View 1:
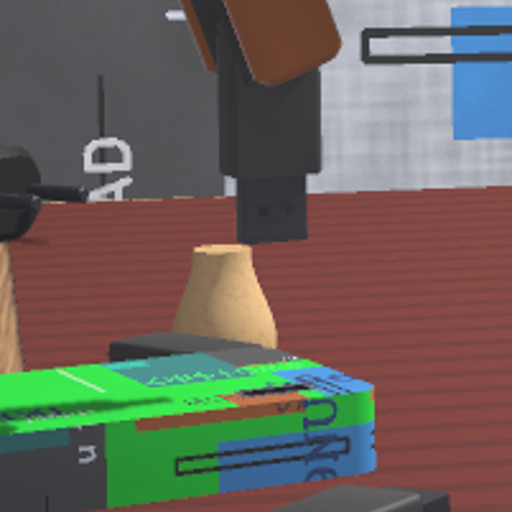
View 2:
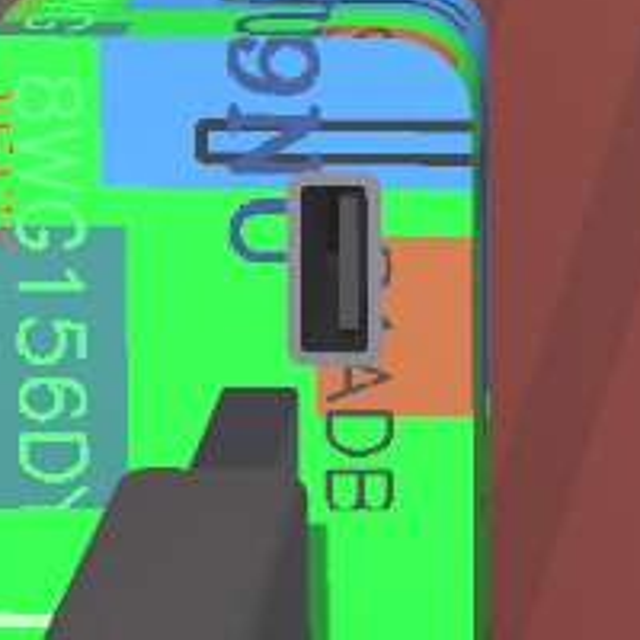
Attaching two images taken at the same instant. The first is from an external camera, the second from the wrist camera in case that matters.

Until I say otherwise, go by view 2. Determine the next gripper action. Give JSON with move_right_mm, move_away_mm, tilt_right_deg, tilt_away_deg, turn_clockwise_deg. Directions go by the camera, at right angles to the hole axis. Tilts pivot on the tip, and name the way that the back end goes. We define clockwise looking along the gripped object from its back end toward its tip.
{"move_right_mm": 0.0, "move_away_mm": 0.0, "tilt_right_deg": 1, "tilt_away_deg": 0, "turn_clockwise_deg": 0}
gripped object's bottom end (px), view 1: (272, 240)
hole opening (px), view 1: (275, 390)
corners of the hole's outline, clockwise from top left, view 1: (238, 391), (301, 384), (312, 388), (249, 396)
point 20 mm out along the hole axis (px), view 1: (273, 280)
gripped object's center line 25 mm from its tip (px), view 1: (269, 101)
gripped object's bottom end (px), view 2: (261, 485)
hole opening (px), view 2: (334, 269)
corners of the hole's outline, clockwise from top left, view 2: (300, 185), (367, 185), (367, 352), (301, 352)
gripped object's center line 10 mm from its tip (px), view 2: (223, 593)
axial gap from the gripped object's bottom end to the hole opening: 27.1 mm
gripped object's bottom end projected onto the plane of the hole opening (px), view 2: (334, 269)
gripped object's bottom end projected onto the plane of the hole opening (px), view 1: (275, 390)
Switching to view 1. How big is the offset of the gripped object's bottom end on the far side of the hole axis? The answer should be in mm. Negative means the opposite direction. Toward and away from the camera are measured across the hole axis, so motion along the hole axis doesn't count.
0.0
